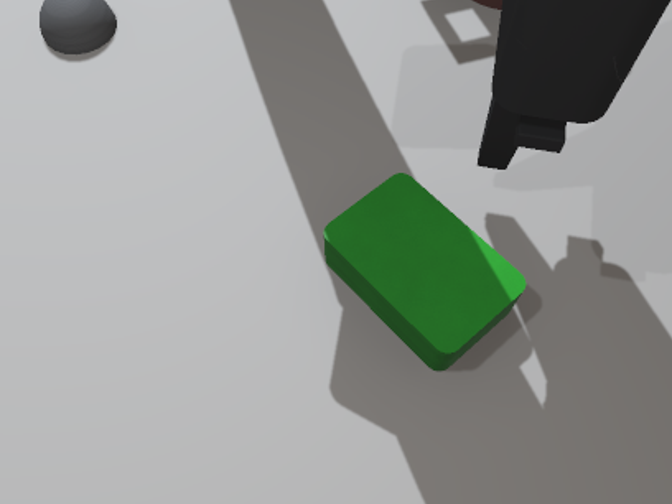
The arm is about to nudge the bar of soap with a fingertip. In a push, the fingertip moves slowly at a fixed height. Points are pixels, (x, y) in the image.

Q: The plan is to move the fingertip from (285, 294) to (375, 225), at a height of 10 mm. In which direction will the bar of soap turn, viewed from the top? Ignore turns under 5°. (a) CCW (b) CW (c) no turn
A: b
